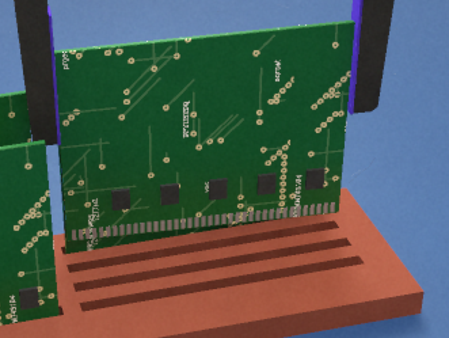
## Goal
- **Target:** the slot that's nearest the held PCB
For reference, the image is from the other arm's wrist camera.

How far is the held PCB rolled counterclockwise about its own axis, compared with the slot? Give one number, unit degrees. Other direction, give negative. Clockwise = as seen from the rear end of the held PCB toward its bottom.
-5.3
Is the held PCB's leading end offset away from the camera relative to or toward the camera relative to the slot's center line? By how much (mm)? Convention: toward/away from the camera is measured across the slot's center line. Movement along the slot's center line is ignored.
Toward, 0.2 mm
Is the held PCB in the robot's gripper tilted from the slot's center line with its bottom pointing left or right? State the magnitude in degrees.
0.0°
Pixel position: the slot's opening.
(204, 246)
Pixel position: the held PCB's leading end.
(202, 225)
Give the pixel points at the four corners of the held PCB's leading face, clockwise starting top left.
(72, 238), (330, 210), (332, 213), (73, 241)
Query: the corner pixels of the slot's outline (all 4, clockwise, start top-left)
(66, 264), (334, 220), (339, 227), (69, 272)
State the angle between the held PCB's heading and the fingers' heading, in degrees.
0.0°
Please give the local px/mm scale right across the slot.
3.4
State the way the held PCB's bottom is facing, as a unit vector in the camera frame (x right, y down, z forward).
[0.07, 0.83, 0.55]
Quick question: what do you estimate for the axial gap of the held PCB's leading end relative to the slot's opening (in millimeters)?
7.5 mm
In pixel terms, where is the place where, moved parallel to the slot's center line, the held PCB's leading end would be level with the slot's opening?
(202, 246)
